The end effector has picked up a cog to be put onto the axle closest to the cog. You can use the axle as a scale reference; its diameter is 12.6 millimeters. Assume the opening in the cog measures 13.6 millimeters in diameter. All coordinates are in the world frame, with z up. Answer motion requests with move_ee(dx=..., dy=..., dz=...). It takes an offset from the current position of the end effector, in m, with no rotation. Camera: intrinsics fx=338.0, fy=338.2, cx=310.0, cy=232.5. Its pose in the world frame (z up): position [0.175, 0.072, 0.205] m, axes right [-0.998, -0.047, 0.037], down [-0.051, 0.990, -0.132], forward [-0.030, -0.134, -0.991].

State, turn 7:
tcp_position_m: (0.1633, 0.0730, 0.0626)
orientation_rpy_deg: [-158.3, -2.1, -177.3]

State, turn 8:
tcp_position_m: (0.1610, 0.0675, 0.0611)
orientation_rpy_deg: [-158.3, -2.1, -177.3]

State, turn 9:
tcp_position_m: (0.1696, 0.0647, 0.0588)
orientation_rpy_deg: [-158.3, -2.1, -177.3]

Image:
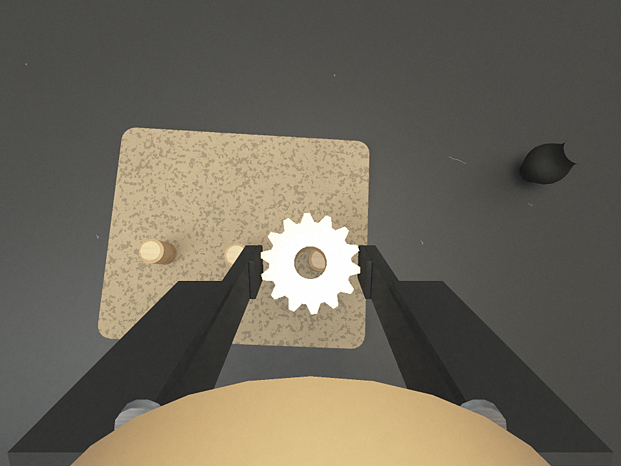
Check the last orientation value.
[-158.3, -2.1, -177.3]

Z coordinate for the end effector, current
0.0588 m

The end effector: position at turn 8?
(0.1610, 0.0675, 0.0611)
